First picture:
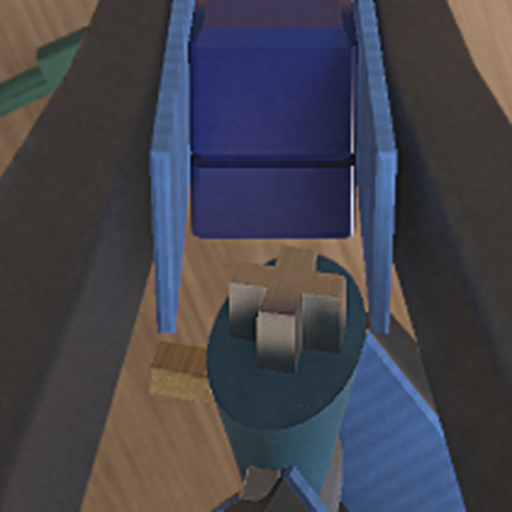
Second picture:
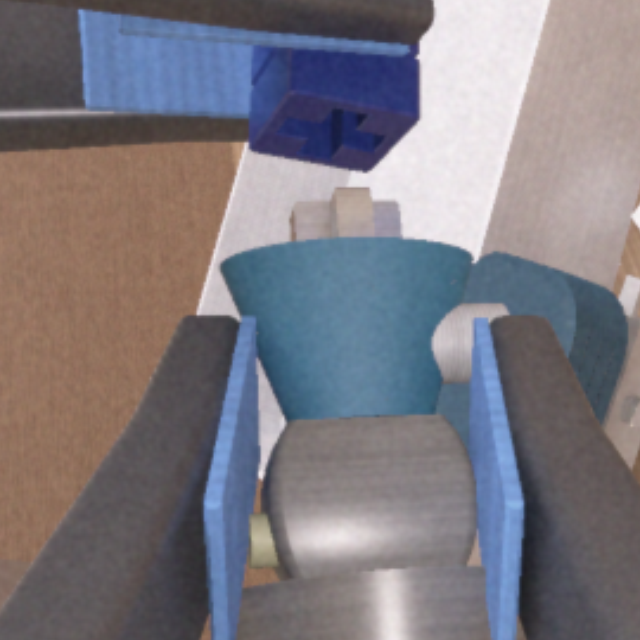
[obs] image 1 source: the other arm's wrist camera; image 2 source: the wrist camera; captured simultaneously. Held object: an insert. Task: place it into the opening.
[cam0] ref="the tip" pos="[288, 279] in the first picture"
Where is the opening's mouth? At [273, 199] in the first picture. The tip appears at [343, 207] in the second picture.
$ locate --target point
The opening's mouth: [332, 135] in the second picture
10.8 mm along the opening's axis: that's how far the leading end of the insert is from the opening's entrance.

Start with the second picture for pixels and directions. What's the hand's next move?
Swing the insert's back end 5° to the left, pivoting on its tip. Twist it 12° clockwise, as seen from its back end. Move the insert 1.5 mm to the left and 1.3 mm away from the viewer. Then slide it straight in.

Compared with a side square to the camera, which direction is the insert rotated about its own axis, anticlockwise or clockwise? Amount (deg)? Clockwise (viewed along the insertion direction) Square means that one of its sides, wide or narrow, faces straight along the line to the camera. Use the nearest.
Clockwise, 11°

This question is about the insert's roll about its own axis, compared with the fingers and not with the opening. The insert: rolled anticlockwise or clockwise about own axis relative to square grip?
Clockwise

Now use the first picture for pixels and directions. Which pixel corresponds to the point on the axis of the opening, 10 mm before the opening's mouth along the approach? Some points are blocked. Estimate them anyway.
[273, 277]

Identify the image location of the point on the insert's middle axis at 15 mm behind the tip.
[287, 383]

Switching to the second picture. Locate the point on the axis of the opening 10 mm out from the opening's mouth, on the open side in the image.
[331, 205]

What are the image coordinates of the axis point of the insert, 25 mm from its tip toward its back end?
[359, 401]

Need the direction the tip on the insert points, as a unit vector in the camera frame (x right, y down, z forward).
[-0.09, -0.92, 0.38]

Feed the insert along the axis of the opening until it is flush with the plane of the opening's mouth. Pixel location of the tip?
[344, 131]

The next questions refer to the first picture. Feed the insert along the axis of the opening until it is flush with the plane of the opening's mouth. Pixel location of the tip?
[288, 195]
